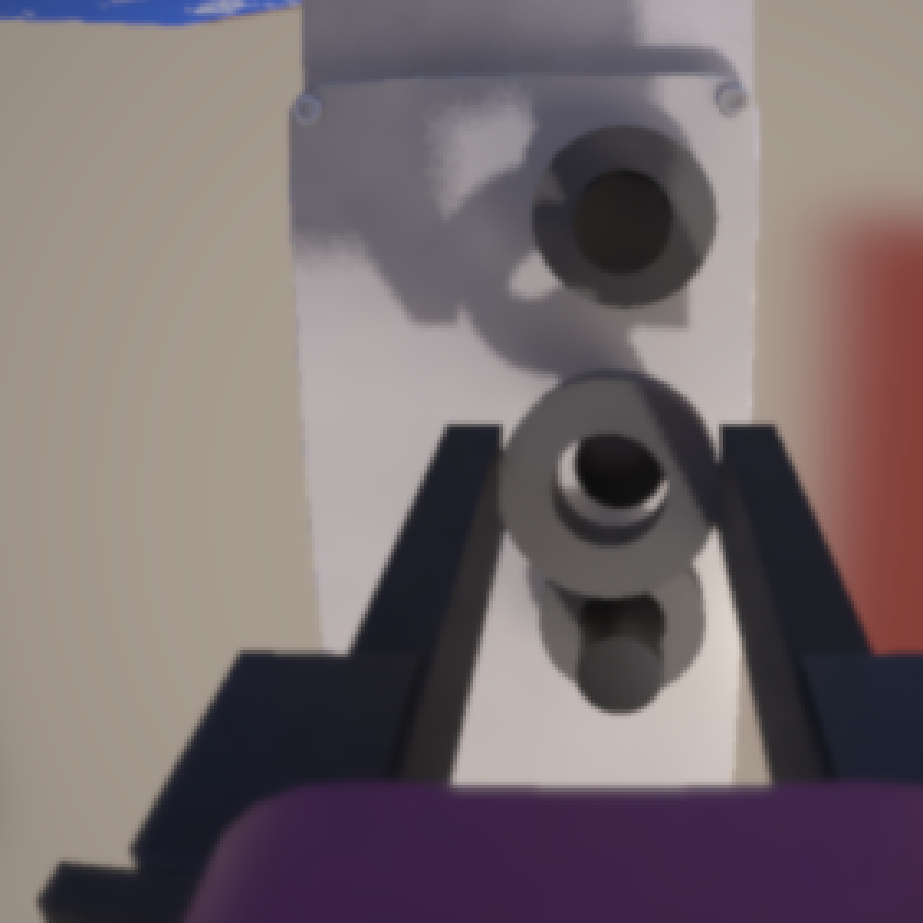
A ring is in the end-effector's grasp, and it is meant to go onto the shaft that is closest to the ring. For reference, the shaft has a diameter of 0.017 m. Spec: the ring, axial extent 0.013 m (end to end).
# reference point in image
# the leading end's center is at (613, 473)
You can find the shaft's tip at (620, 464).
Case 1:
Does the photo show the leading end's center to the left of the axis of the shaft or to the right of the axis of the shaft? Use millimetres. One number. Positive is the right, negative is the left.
-1.1
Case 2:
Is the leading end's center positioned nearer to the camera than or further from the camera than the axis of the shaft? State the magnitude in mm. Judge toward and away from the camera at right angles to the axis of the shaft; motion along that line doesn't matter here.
Nearer, 1.3 mm
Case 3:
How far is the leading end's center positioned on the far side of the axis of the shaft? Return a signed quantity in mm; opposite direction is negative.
-1.3
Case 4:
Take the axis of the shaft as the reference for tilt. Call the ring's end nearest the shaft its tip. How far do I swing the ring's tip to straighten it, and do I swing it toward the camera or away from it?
4.1°, toward the camera
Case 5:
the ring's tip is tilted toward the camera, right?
no
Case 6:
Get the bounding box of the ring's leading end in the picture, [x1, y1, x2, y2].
[510, 369, 718, 573]
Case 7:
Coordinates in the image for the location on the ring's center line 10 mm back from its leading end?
(609, 486)
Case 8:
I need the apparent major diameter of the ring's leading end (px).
209 px
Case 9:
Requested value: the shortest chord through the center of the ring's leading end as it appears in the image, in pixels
203 px
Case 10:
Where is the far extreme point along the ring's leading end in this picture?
(604, 573)
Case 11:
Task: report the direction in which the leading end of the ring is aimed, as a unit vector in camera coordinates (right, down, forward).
[0.06, -0.24, 0.97]
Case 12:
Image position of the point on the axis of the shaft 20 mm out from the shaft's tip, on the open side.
(617, 499)
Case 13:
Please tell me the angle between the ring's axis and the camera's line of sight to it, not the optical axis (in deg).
13.0°
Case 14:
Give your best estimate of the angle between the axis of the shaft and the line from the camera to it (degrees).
16.4°
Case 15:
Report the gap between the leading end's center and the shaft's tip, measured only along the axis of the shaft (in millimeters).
10.0 mm
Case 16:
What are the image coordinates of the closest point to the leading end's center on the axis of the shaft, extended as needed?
(619, 481)
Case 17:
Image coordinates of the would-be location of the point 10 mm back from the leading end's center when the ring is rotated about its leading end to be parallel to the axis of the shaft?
(611, 491)
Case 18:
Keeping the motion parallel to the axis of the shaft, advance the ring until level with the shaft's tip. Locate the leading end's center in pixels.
(615, 457)
